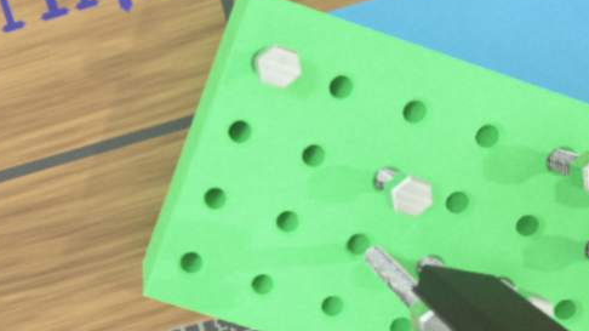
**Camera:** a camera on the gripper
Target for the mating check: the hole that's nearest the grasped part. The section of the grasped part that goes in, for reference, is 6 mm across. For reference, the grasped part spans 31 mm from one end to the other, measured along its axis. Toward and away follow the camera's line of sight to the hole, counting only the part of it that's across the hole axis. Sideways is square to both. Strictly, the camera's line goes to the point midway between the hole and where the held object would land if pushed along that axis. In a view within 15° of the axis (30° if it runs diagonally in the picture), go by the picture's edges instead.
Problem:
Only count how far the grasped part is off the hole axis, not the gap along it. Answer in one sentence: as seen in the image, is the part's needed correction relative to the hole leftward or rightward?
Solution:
Its needed correction is leftward.
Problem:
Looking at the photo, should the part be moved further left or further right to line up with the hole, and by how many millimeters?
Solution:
Further left, 0.9 mm
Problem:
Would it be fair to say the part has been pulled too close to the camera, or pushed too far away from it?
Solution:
pushed
